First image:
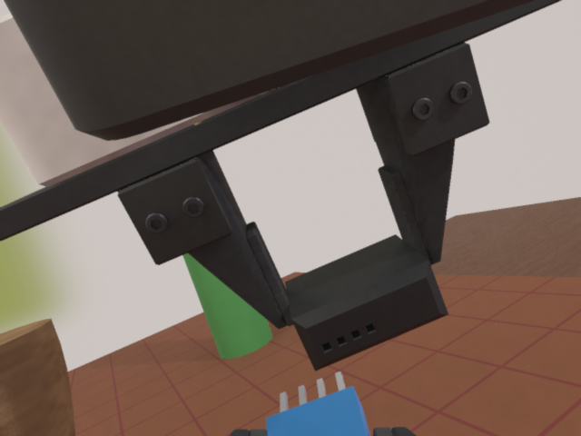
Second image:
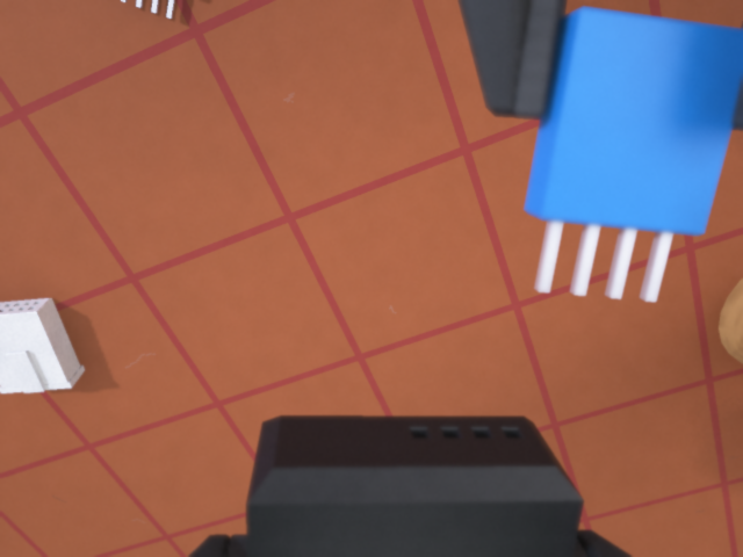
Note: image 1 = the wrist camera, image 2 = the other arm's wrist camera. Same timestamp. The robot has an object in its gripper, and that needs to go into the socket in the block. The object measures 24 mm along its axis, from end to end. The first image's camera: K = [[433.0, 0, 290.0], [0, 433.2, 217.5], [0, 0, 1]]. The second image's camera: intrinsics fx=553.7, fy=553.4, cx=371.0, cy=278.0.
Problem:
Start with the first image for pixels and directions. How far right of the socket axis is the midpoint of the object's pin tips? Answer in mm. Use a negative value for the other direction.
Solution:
-9.8
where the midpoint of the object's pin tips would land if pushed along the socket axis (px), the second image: [565, 457]
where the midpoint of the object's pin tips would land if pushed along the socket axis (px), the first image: [301, 336]

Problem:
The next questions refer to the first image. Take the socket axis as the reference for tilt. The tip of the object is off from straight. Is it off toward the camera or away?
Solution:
toward

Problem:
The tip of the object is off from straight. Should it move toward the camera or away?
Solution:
away
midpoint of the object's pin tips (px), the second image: [595, 295]
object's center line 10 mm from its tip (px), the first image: [316, 425]
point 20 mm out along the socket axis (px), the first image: [371, 392]
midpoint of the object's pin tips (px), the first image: [311, 384]

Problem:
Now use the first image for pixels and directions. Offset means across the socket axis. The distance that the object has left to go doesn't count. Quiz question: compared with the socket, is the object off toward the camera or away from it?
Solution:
Toward it

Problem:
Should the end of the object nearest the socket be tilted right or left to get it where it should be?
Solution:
left
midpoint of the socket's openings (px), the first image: [348, 338]
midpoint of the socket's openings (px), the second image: [466, 432]
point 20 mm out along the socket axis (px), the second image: [487, 258]

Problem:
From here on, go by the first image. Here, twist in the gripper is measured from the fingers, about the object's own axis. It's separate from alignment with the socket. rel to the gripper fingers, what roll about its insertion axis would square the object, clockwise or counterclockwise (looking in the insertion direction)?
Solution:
clockwise
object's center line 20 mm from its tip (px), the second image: [644, 71]

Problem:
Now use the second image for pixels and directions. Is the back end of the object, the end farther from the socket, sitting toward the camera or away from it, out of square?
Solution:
Away from it

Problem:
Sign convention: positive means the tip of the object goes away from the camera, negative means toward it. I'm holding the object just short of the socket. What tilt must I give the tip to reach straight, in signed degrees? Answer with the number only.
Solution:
4
